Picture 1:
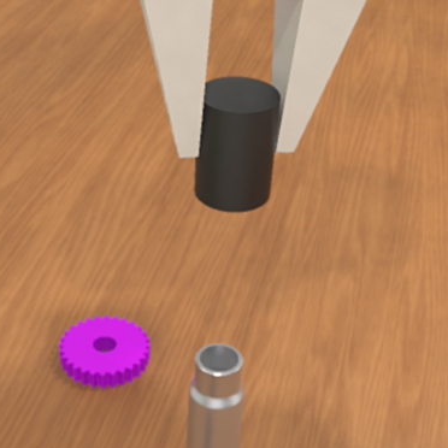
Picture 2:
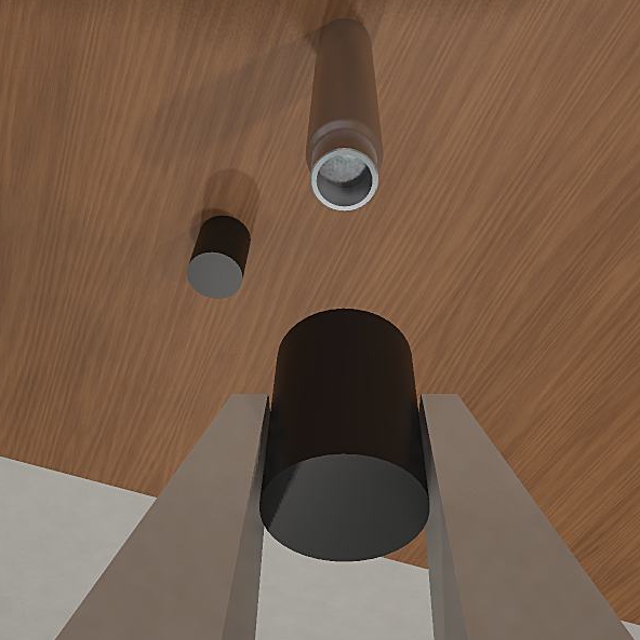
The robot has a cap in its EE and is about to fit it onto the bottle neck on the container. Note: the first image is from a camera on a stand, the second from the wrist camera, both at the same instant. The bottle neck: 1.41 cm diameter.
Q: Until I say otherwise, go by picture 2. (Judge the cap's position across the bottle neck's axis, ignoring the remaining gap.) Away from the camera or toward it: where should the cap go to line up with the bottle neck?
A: Toward it
